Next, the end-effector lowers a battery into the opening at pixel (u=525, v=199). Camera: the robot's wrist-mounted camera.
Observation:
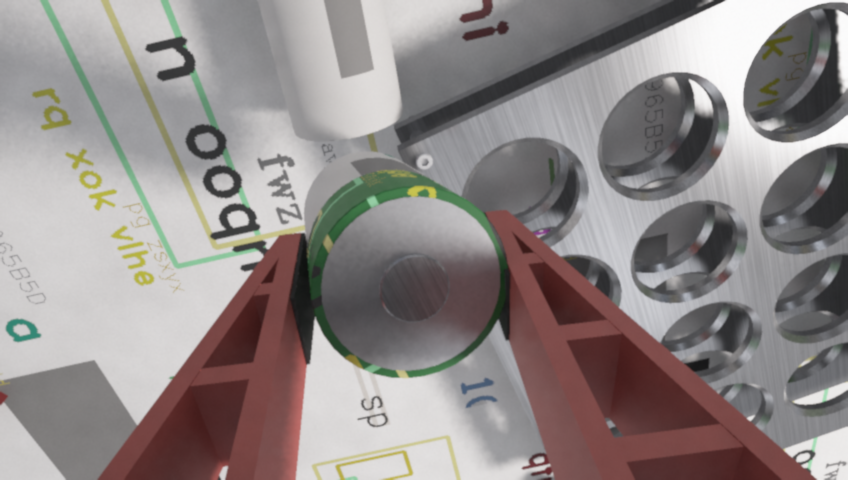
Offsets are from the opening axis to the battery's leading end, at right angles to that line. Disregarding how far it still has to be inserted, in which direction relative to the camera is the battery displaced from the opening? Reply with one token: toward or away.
toward
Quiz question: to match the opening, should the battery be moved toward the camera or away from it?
Away from it
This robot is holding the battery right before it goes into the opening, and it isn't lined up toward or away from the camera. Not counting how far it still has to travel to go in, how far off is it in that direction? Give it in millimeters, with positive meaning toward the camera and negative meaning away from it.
+18.1 mm
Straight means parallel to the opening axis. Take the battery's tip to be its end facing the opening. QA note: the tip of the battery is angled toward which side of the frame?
Left
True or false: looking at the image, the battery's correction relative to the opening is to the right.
True
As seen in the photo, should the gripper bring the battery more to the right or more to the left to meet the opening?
It should bring it more to the right.
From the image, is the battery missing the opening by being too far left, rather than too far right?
Yes
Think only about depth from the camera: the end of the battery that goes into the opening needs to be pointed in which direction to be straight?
Toward the camera
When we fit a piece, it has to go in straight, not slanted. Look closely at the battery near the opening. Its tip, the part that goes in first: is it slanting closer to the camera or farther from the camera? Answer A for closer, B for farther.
B
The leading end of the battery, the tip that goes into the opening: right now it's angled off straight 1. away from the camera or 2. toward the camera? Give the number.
1
